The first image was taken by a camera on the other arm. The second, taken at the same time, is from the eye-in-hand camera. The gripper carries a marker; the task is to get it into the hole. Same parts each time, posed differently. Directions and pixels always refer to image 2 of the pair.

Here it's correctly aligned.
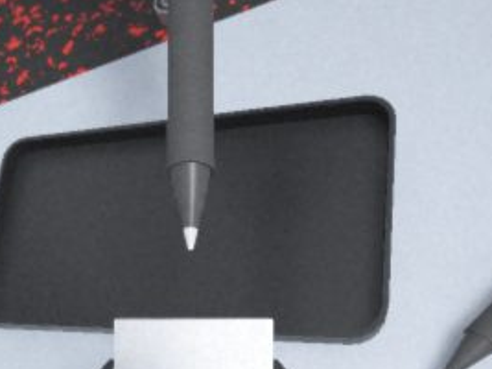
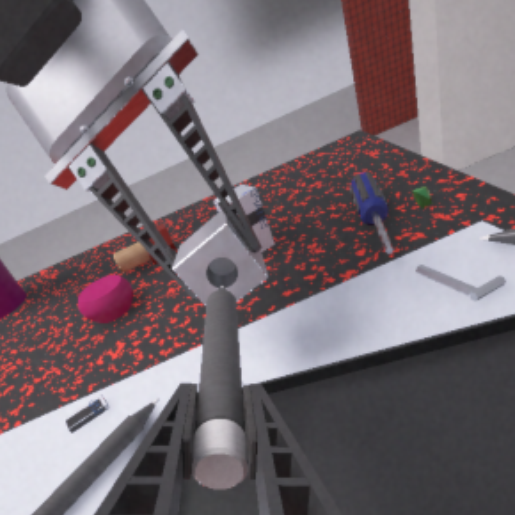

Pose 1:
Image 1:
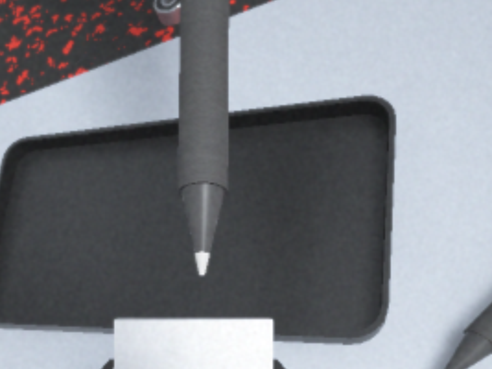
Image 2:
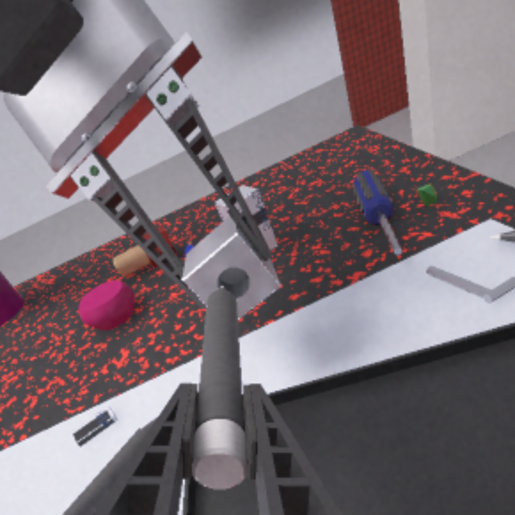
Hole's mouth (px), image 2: (233, 283)

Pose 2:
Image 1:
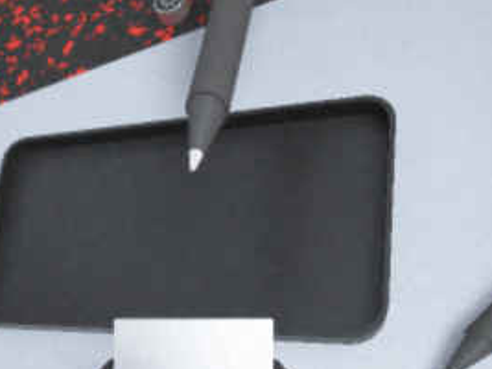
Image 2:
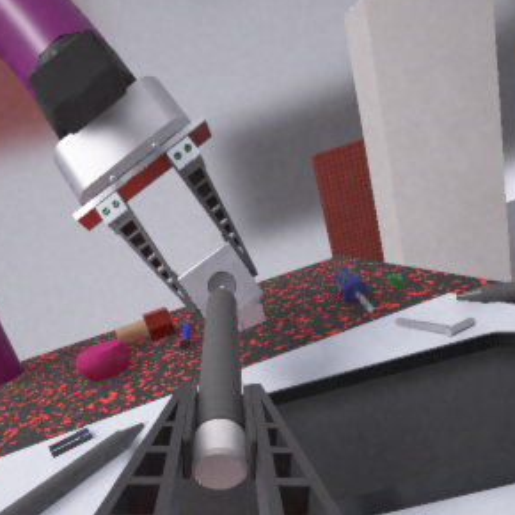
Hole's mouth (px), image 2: (222, 286)

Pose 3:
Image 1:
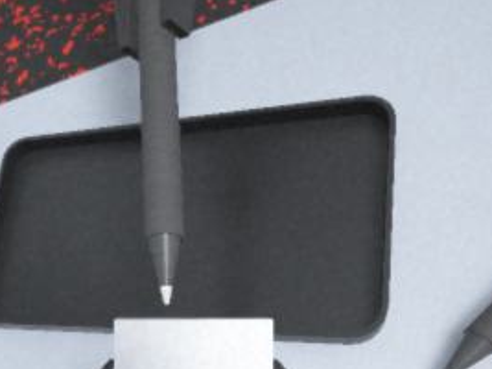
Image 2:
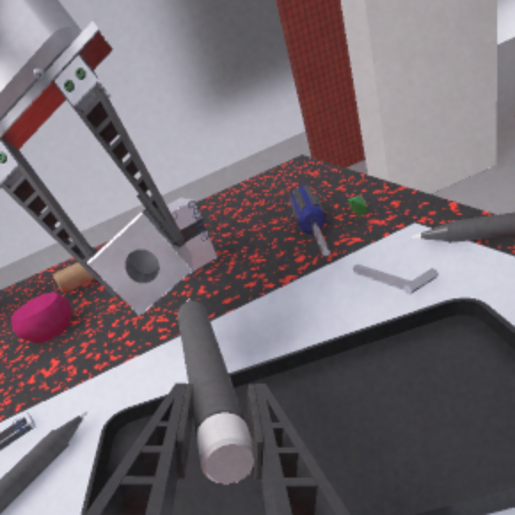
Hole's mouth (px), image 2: (142, 266)
